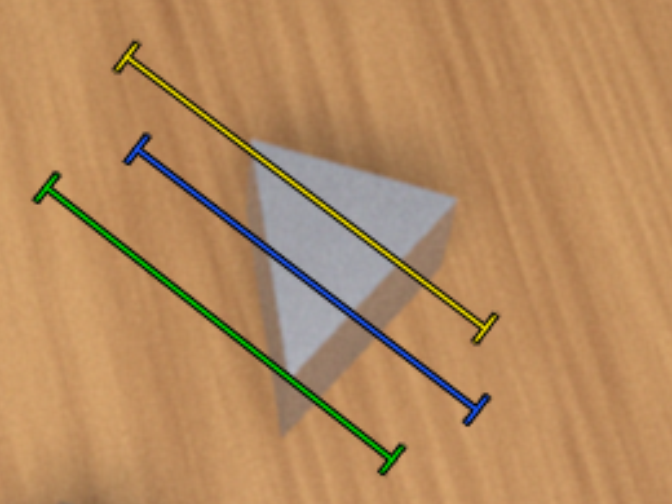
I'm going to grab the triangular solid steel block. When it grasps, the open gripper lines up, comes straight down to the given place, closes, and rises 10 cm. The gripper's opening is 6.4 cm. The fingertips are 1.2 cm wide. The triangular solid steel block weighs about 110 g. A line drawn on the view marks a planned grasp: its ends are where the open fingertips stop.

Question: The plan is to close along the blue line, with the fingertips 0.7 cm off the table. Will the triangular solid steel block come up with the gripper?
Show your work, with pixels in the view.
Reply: Open fingertips: (137, 149) and (476, 409)
Way in: clear.
The fingers overlap it by 2.1 cm from their tips.
Width at the pads: 2.7 cm
Once gripped, the pads press on it head-on.
Weight: about 110 g
Center of mass: (327, 272), 0.3 cm horizontally from the middle of where it's gripped
The pads can hold that.
Answer: Yes.
